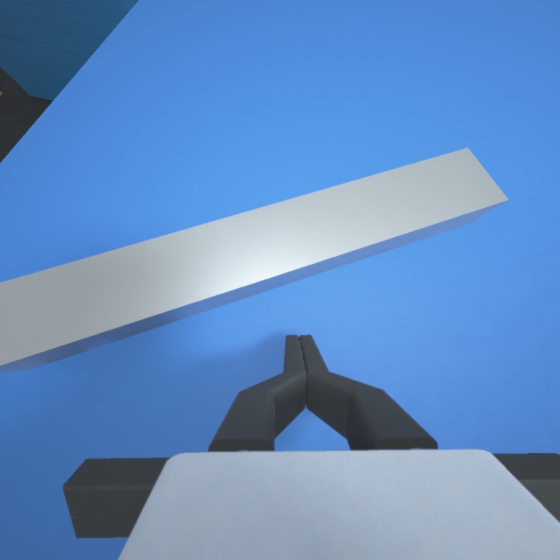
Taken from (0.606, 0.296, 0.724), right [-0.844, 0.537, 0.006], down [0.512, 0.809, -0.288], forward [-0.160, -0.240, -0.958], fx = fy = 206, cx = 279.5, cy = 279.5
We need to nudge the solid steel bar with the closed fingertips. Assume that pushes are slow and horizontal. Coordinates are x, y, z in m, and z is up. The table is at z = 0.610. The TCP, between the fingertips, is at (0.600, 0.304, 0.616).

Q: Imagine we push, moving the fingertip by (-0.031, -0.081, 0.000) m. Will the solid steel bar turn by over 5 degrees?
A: Yes.
